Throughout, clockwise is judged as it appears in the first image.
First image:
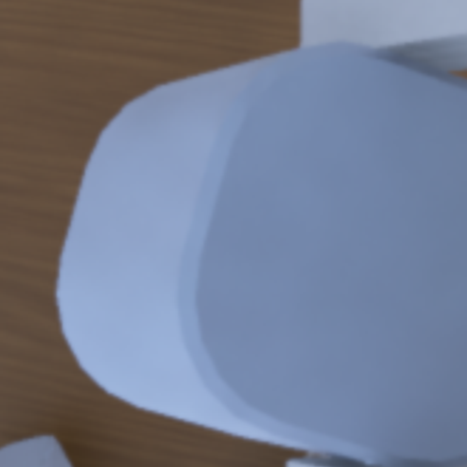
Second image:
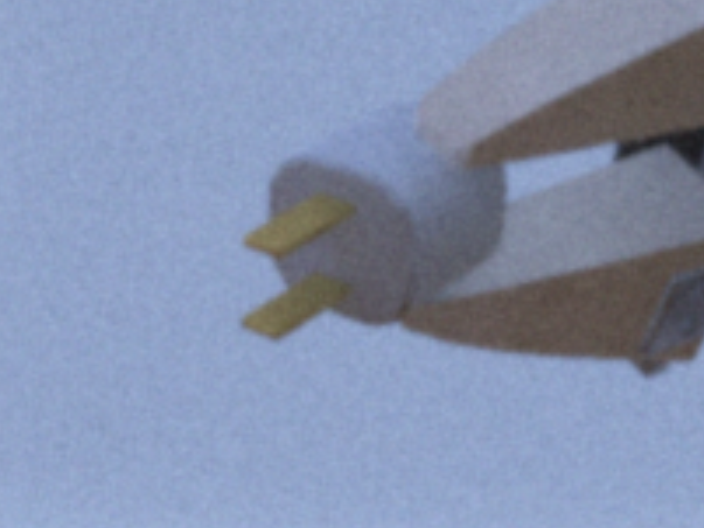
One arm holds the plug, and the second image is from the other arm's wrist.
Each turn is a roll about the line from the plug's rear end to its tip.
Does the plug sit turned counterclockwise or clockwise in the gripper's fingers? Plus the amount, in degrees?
Clockwise, 16 degrees

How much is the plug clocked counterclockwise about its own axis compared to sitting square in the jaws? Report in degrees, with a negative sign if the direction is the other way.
-16
